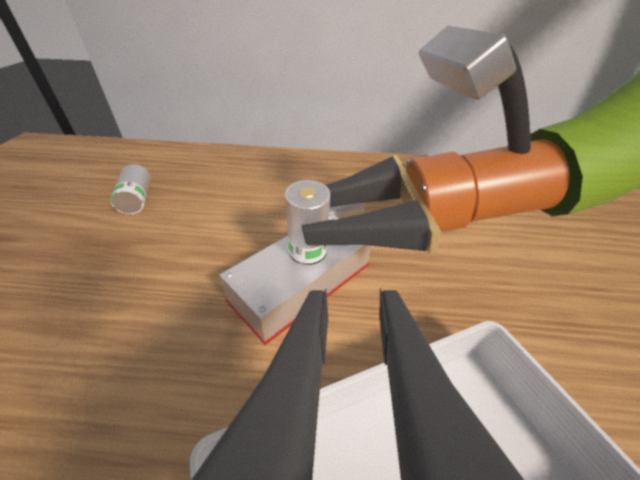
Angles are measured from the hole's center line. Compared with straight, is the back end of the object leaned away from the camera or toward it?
Toward the camera

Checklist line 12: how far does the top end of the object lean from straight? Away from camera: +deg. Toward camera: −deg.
-5°
